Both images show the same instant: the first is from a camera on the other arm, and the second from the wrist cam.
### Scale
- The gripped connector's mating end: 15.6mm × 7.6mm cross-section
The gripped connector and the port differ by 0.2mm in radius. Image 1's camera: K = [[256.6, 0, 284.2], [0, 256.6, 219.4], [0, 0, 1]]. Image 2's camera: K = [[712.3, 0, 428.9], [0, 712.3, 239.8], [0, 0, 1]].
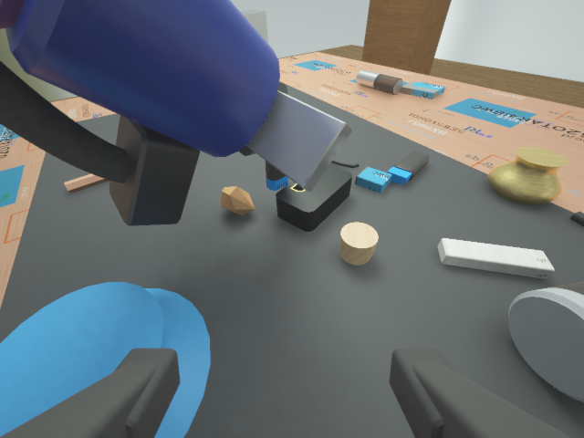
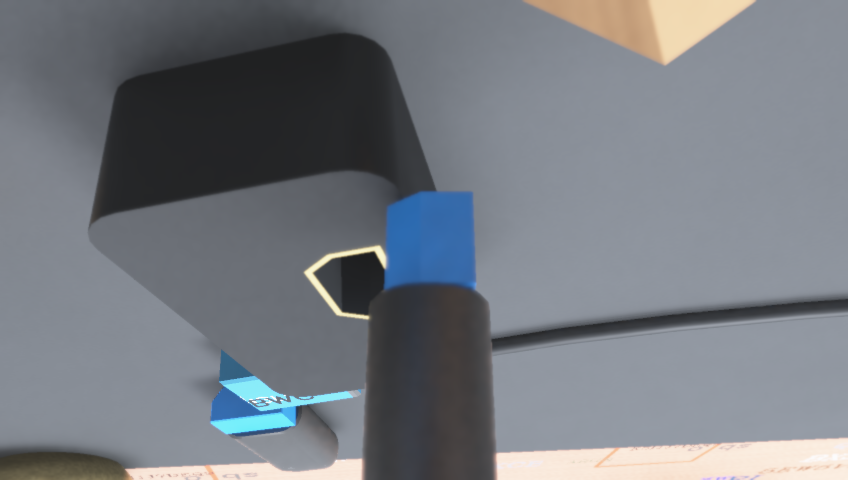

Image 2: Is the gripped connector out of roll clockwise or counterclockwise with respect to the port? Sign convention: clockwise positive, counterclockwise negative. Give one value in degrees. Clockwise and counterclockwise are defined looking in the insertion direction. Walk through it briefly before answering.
Across its tip, its midline runs from (390, 234) to (468, 234)
Matched to the port, that would run from (391, 238) to (468, 230)
So it's rolled about 11° clockwise
=> 11
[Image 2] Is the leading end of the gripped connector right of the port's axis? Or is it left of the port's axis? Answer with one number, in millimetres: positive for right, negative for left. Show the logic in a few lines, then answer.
Tip at (429, 234), port at (360, 288)
Gap along the axis ≈ 2.8 mm
Pushed straight in, it lands at (427, 210)
Its miss has a component of 71.1 px right
Scale that way ≈ 9.26 px/mm
Offset = 71.1 / 9.26 = 7.7 mm
=> 7.7
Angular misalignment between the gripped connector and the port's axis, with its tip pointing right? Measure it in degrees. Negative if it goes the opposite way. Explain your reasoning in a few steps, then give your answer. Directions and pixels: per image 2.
Tip at (429, 234)
20 mm back along its center line: (429, 443)
If it were straight, that would be at (448, 441)
The difference has a component of 19.3 px left
At about 12.07 px/mm, that's 19.3 / 12.07 = 1.6 mm
Its tail end leans asin(1.6 / 20) = 5° that way, so its tip points right
=> 5
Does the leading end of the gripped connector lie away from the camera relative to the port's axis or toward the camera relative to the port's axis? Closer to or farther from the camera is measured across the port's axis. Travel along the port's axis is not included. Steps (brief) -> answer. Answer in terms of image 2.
Image 2: tip at (429, 234), port at (360, 288)
Image 1: tip at (278, 185), port at (303, 184)
Let g be the gap along the axis, d the offset away from image 2's camera, and s the offset to the right in image 2
s ≈ 7.7 mm
In image 2 it looks -4.9 mm out along the axis: 0.89 g + 0.46 d - 0.02 s = -4.9
In image 1 it looks -17.0 mm across the axis (right is positive): 0.76 d - 0.65 s = -17.0
Solving: g = 2.8 mm, d = -15.8 mm
=> Toward
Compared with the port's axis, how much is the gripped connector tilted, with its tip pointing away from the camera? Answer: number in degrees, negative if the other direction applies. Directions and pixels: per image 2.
-1
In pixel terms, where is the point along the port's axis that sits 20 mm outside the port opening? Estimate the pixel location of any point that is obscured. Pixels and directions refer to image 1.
(303, 159)
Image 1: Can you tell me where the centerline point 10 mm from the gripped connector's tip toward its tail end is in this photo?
(278, 173)
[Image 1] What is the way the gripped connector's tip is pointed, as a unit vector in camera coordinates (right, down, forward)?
[-0.02, 0.70, 0.71]
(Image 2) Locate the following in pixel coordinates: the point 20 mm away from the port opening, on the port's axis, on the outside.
(366, 461)
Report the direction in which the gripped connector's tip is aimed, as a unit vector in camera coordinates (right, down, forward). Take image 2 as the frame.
[0.00, -0.87, 0.50]
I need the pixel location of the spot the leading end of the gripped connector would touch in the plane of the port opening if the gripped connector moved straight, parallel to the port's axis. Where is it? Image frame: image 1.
(279, 188)
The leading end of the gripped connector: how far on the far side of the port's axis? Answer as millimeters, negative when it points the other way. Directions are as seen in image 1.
-3.5
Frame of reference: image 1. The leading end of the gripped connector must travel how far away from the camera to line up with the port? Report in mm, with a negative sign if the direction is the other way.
3.5
